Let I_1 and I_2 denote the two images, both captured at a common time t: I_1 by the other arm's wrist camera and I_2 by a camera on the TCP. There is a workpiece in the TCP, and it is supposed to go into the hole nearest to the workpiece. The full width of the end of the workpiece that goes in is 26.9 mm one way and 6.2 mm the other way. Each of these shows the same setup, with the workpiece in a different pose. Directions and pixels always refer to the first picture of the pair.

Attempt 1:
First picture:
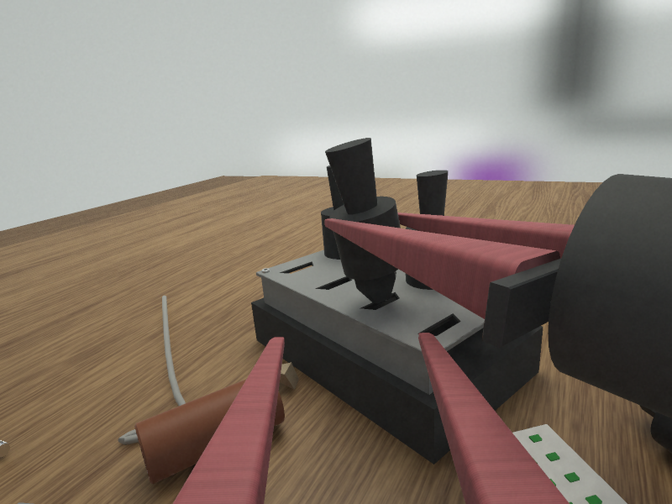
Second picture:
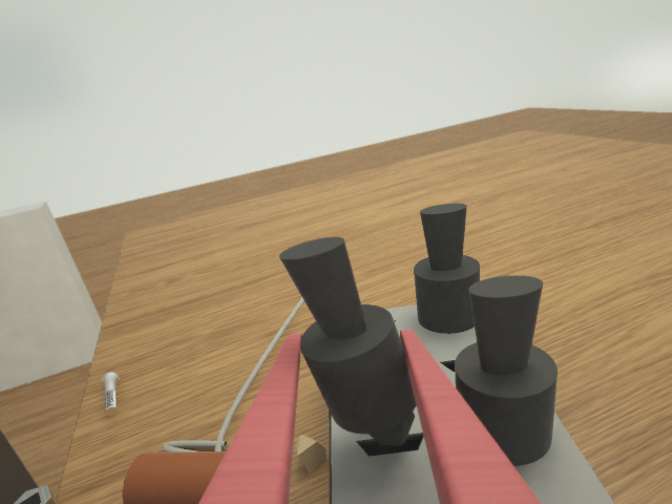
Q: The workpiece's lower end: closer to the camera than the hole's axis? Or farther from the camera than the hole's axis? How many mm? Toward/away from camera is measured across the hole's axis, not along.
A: 0.1 mm farther
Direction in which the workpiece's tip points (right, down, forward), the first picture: [0.23, 0.88, 0.41]

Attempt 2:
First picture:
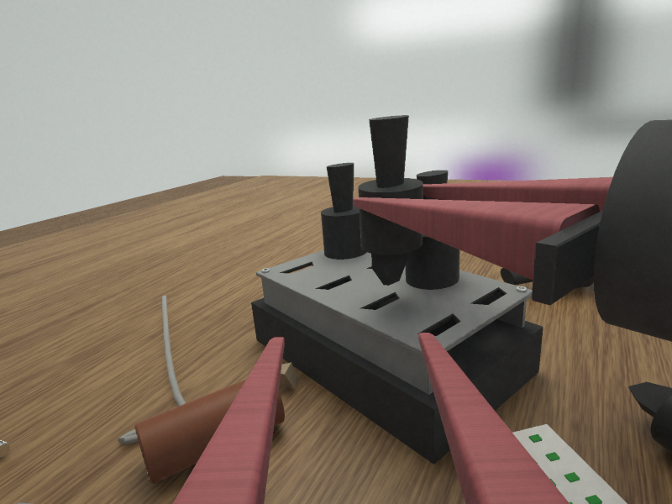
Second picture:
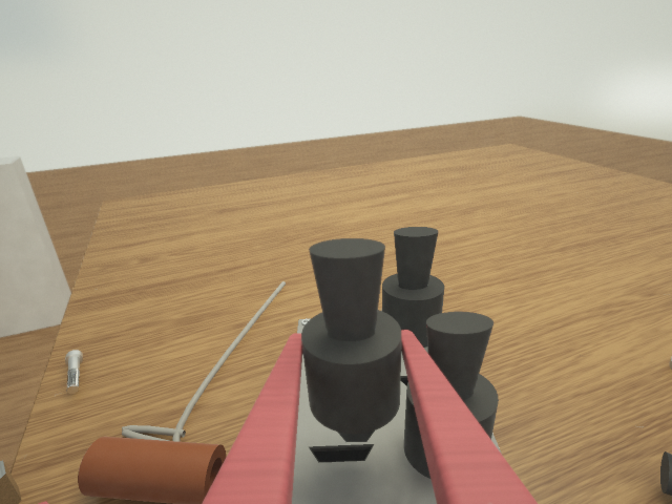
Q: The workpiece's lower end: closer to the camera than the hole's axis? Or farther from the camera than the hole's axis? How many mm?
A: 3.6 mm farther
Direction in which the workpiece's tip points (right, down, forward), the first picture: [0.07, 0.93, 0.36]

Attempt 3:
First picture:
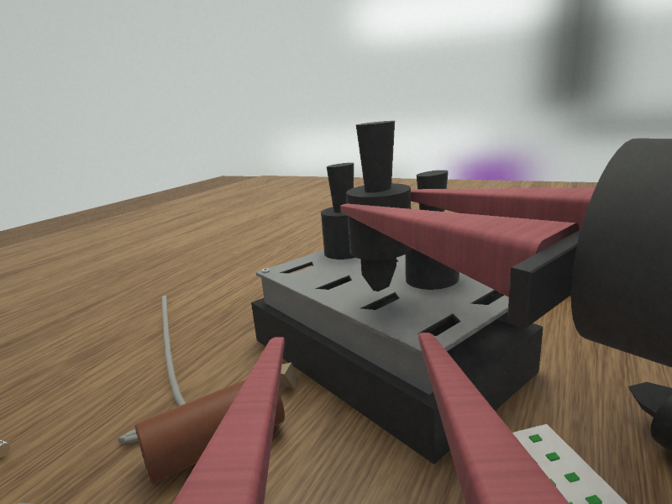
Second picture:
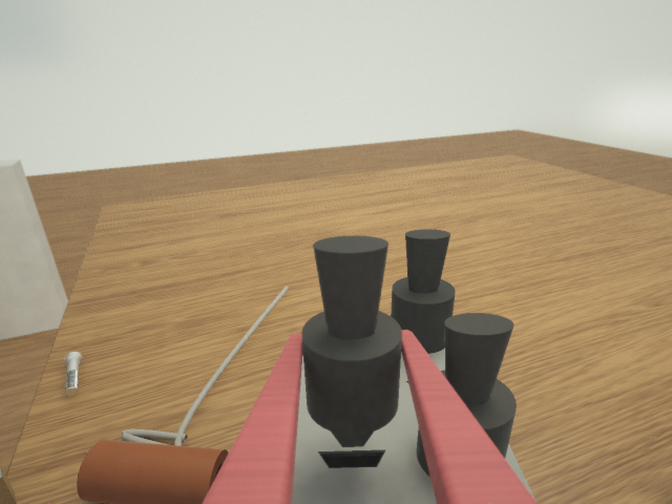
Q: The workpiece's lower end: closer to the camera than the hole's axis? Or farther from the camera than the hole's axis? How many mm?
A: 0.3 mm farther
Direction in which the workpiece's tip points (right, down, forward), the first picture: [0.07, 0.94, 0.33]

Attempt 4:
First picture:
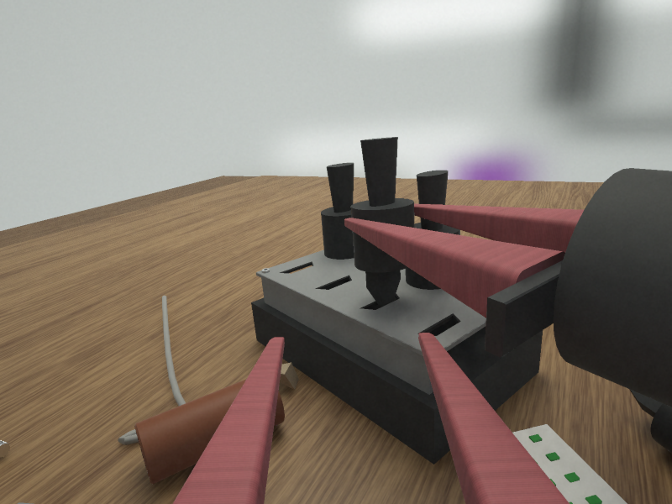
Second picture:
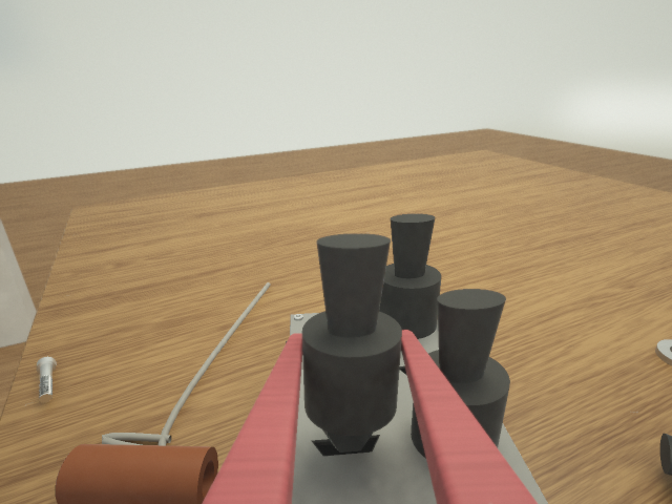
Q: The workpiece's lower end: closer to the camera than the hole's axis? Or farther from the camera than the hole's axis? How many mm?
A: 0.8 mm closer
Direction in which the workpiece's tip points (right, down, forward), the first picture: [0.07, 0.96, 0.28]

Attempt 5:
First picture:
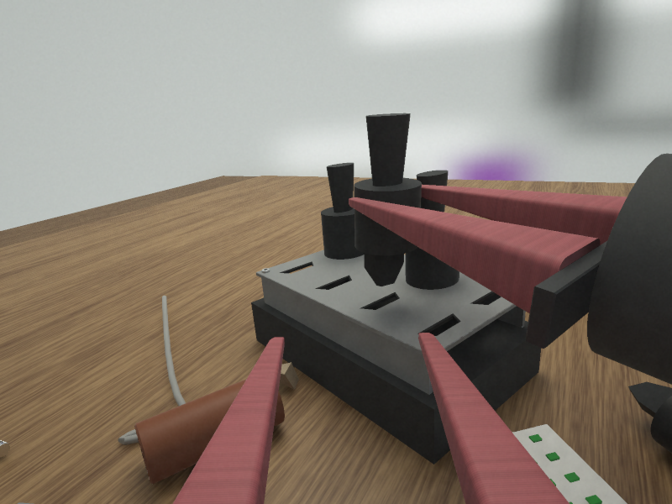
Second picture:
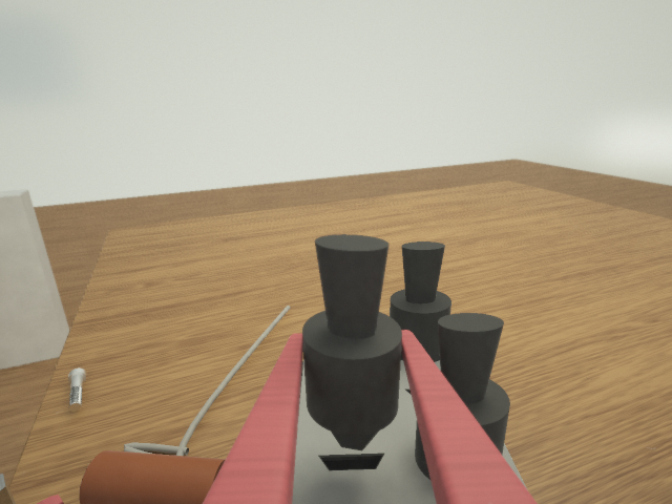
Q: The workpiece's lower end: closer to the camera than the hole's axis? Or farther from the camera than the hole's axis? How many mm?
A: 2.5 mm closer
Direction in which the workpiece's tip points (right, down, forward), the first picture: [0.03, 0.93, 0.36]
